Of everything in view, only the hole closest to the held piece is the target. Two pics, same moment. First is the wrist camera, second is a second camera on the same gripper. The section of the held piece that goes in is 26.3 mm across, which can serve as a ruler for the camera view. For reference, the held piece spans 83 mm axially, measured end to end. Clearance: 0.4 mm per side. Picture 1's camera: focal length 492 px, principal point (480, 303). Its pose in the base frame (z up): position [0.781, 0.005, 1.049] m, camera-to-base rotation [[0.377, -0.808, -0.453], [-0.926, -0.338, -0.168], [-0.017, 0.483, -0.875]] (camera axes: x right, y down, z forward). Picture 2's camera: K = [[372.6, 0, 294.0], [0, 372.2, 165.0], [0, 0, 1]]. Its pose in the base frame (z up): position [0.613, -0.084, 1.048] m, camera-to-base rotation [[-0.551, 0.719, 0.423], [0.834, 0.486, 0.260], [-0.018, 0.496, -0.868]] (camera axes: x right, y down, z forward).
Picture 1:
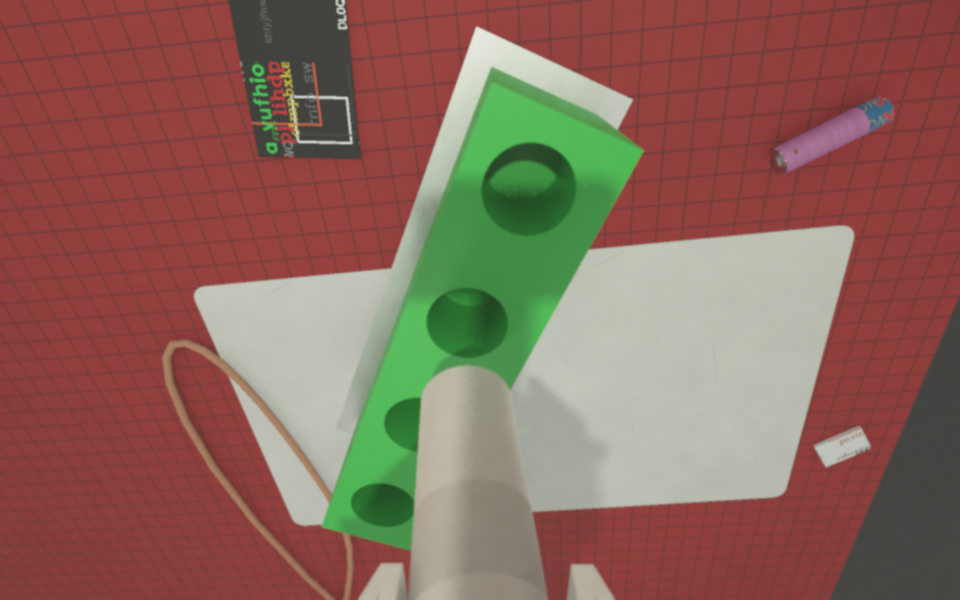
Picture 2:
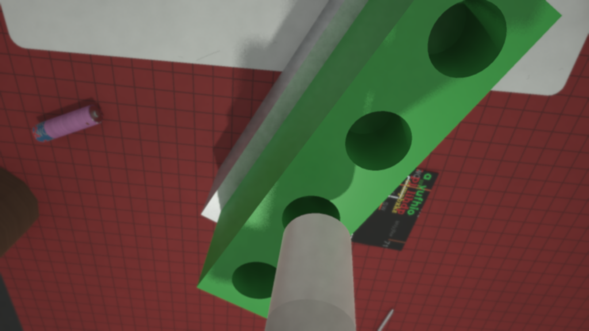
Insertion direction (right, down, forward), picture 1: [0.02, -0.48, 0.88]
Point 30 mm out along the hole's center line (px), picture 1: (462, 380)
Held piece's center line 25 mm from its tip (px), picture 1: (470, 465)
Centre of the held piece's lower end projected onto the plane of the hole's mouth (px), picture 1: (469, 350)
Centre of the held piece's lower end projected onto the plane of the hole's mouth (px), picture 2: (314, 201)
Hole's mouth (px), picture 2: (311, 219)
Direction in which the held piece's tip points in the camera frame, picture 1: [-0.06, -0.48, 0.87]
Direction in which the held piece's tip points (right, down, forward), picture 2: [0.10, -0.48, 0.87]

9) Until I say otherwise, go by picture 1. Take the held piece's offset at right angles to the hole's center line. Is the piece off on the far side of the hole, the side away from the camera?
Yes

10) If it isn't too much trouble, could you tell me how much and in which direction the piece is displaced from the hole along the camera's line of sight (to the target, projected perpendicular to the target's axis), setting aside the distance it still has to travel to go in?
10.4 mm away from the camera
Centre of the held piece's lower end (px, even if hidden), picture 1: (466, 400)

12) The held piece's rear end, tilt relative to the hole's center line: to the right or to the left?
Right
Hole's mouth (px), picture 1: (467, 324)
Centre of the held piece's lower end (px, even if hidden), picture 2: (316, 239)
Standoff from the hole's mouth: 25.5 mm
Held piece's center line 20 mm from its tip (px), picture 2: (314, 277)
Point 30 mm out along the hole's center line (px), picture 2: (312, 267)
